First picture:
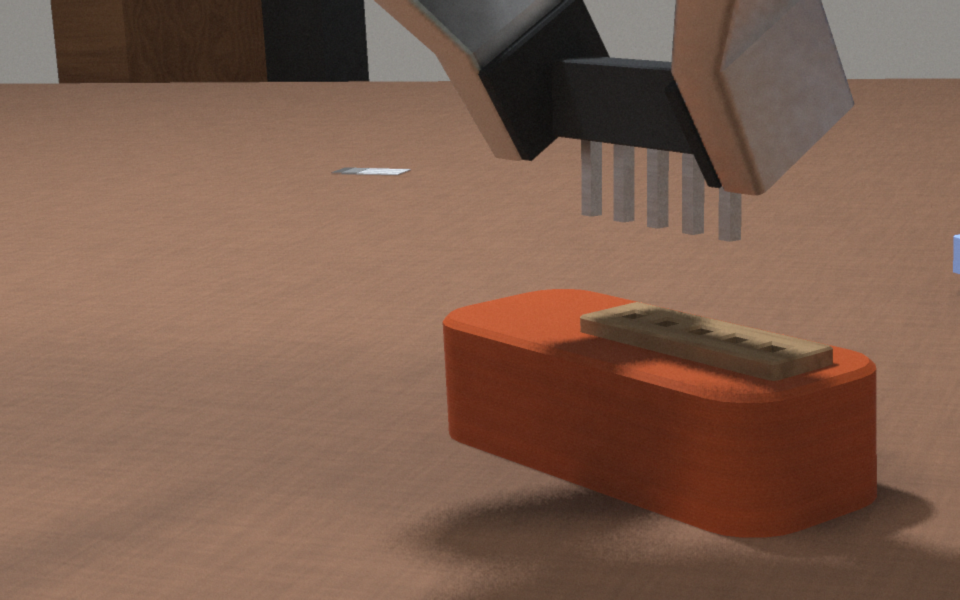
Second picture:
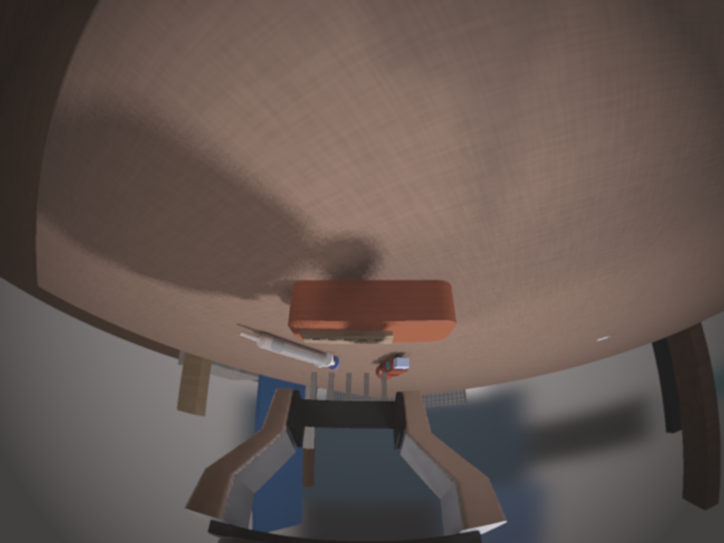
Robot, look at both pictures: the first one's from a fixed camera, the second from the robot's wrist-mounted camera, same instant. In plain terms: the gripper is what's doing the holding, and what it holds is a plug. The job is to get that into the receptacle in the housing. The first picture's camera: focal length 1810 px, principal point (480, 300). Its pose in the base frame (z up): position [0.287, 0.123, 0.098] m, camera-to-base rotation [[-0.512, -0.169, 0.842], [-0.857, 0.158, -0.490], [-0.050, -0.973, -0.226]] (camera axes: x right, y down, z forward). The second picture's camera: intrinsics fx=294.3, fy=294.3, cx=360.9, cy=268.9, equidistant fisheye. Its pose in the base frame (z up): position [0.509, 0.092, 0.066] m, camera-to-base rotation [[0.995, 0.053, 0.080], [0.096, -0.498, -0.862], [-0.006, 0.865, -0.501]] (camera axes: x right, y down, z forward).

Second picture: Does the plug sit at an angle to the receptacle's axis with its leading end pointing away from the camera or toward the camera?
Toward
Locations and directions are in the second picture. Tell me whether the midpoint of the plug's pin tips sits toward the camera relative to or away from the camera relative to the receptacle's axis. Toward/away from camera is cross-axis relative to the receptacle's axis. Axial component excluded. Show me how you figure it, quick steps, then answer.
The second picture: leading end at (348, 373), receptacle at (347, 340)
The first picture: leading end at (657, 226), receptacle at (700, 329)
Let g be the gap along the axis, d the offset away from the second picture's camera, and s the offset to the right in the second picture
s ≈ 1.2 mm
In the second picture it looks 15.2 mm out along the axis: 0.96 g + 0.28 d = 15.2
In the first picture it looks -6.3 mm across the axis (right is positive): 0.77 d - 0.64 s = -6.3
Solving: g = 17.9 mm, d = -7.2 mm
=> Toward
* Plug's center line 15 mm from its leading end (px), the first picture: (657, 132)
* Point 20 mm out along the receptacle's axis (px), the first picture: (697, 208)
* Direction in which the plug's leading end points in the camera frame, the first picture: [0.02, 0.98, 0.21]
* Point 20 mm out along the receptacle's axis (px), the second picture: (346, 379)
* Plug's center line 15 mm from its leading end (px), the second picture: (348, 405)
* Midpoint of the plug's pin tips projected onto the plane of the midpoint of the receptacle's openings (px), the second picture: (349, 336)
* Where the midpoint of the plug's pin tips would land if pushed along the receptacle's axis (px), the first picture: (660, 336)
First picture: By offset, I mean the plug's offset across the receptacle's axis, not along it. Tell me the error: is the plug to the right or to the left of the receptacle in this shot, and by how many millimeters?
To the left, 6.3 millimeters
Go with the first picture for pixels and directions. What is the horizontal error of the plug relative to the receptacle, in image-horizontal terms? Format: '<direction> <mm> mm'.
left 6.3 mm
